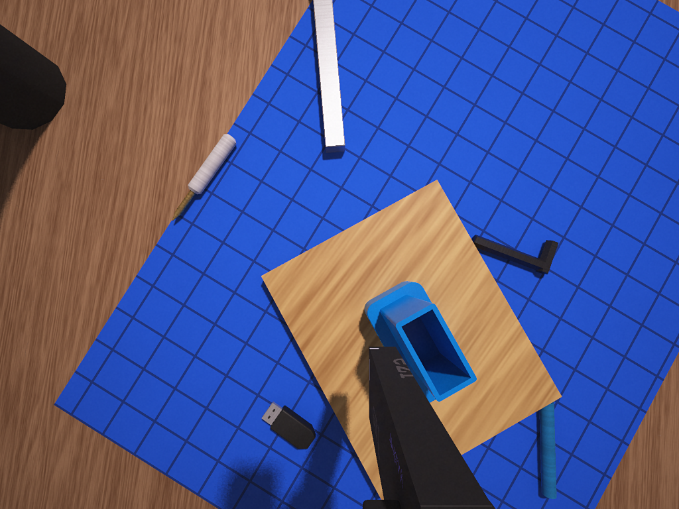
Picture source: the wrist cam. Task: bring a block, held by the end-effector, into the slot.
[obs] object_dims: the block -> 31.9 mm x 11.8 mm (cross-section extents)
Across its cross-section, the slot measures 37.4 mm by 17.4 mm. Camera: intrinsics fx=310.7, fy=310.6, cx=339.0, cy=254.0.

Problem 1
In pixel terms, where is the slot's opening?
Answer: [436, 352]
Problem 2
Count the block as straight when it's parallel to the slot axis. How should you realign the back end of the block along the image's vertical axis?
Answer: Tilt it up
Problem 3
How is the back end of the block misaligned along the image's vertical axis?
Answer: Tilted down
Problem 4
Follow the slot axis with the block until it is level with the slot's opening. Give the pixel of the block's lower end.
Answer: [379, 374]
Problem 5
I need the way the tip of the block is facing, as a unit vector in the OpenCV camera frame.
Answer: [0.00, 0.00, 1.00]
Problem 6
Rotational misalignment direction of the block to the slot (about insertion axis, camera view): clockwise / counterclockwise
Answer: clockwise
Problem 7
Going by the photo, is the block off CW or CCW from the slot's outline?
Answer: It's off 29° CW.
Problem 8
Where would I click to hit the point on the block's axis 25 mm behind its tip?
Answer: [391, 410]
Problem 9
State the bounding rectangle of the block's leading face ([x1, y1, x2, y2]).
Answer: [369, 346, 395, 417]
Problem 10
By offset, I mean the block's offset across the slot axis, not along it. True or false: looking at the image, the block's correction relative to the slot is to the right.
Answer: True
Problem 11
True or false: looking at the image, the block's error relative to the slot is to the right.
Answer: False
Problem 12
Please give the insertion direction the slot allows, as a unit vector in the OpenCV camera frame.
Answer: [0.00, 0.05, 1.00]
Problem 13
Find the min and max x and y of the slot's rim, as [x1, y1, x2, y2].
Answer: [401, 309, 471, 395]
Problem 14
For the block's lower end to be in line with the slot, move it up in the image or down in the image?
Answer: Up
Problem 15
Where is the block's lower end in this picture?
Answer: [382, 382]
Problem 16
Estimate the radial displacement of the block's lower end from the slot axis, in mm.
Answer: 29.5
